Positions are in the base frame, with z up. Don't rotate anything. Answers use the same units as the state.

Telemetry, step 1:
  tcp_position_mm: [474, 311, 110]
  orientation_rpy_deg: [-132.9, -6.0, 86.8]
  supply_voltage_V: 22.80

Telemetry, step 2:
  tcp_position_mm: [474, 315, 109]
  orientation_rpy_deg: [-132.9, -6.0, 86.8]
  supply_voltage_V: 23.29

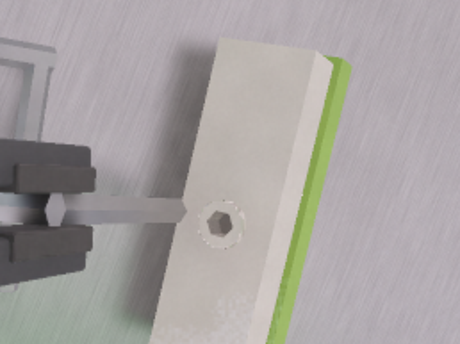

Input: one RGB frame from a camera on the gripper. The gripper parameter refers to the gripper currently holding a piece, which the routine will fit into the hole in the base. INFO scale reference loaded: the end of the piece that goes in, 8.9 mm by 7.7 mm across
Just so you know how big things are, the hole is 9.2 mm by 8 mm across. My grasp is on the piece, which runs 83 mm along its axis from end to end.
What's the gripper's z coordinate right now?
109 mm

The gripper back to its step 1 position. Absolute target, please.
[474, 311, 110]
